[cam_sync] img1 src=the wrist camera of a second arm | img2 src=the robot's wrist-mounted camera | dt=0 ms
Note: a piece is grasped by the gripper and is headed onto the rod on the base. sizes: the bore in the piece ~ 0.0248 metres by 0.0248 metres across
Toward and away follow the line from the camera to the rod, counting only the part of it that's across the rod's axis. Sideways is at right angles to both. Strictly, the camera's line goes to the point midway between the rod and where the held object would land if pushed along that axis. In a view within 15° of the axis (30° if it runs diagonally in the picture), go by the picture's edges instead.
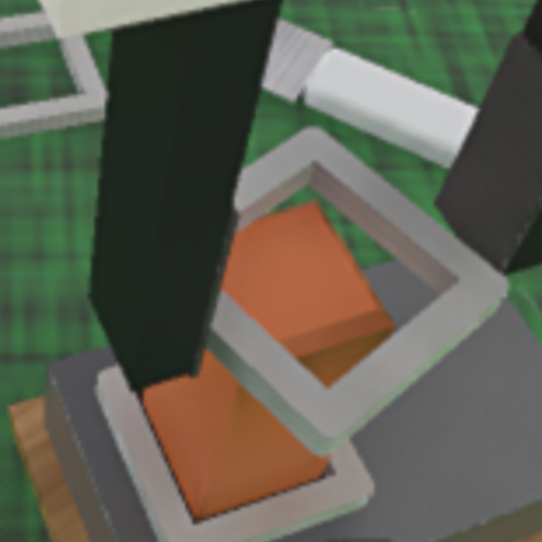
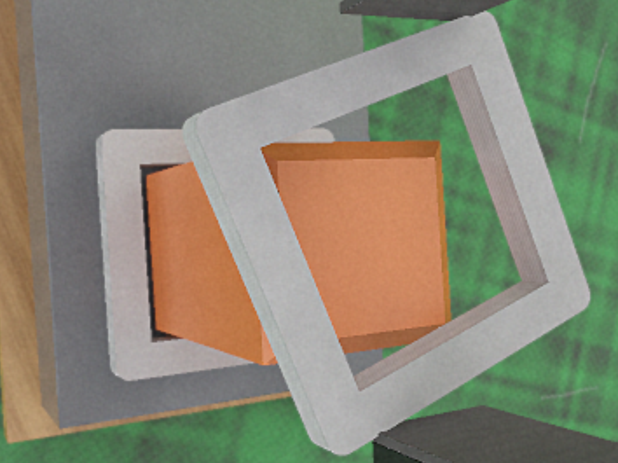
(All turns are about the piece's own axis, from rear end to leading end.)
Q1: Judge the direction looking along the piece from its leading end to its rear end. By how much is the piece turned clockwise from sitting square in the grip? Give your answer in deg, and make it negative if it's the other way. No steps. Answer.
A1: 19.6
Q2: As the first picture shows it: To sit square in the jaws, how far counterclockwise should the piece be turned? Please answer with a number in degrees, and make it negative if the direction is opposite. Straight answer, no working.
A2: -19.6
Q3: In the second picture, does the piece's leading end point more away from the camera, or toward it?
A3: away
